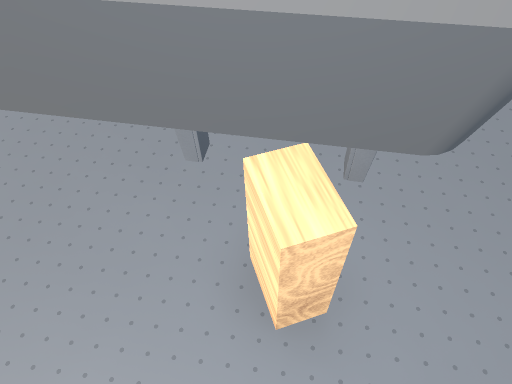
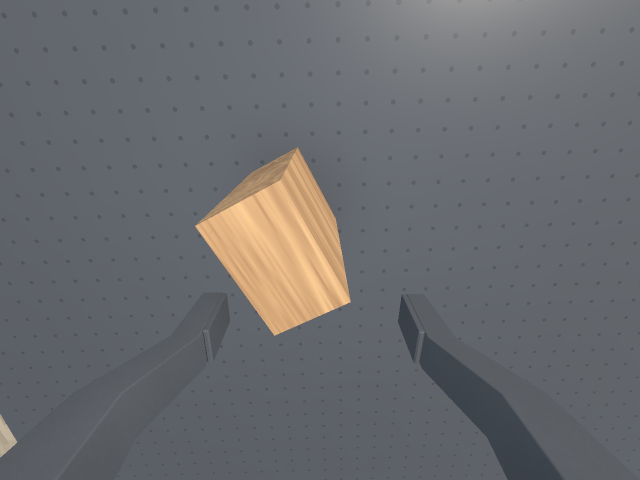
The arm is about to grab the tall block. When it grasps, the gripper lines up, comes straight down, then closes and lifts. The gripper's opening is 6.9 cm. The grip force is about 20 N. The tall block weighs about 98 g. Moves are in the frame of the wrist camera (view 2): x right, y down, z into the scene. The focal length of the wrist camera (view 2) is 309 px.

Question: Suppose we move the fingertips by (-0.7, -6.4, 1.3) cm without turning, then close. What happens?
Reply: It slips out as the fingers close.

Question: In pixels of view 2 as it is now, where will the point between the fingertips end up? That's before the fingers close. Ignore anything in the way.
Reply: (299, 158)

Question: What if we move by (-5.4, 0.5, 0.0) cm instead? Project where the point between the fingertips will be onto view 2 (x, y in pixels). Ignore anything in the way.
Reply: (180, 318)

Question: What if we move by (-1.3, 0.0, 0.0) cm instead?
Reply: (282, 307)

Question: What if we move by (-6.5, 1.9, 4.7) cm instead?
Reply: (198, 322)
